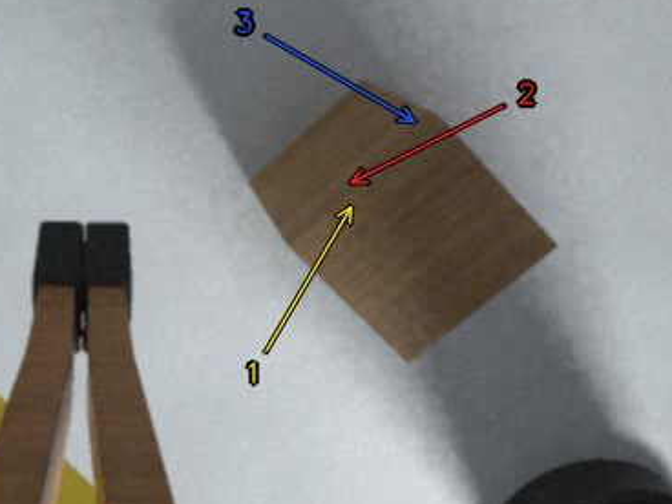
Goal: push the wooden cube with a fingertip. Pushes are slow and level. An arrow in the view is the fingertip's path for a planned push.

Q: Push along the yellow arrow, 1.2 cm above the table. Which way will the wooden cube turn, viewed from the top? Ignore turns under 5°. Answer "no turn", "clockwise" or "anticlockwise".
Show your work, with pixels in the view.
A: The push goes from [265, 351] to [351, 207].
In the view, it goes mostly up.
The center of mass is at [383, 210]. Projected to the push's height, it's at [364, 192].
The push's line passes through the center of mass.
Pushing up, through the center of mass, slides it with almost no turn.
Answer: no turn
